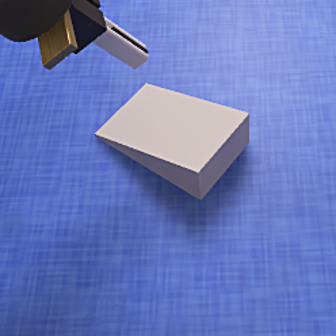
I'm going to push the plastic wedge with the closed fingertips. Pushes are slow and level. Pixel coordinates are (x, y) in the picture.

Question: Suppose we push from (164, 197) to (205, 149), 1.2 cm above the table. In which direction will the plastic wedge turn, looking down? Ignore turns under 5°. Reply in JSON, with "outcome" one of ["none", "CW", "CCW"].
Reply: {"outcome": "CCW"}
